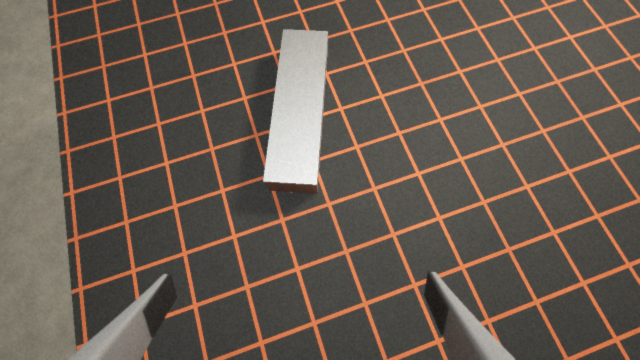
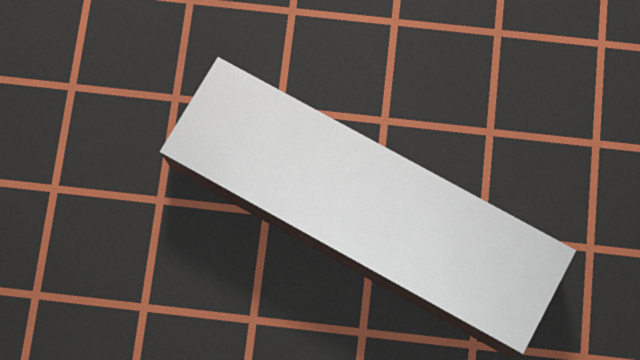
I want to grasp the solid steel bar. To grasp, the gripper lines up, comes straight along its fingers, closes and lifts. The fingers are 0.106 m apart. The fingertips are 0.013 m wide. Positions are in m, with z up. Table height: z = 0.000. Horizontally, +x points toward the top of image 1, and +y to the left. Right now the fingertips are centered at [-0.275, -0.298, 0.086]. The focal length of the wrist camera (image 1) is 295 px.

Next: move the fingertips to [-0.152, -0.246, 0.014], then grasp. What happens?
A finger hits the solid steel bar on the way in.

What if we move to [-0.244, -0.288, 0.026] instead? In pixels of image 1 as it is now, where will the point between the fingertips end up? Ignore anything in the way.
[292, 230]

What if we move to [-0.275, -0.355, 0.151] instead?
[548, 295]
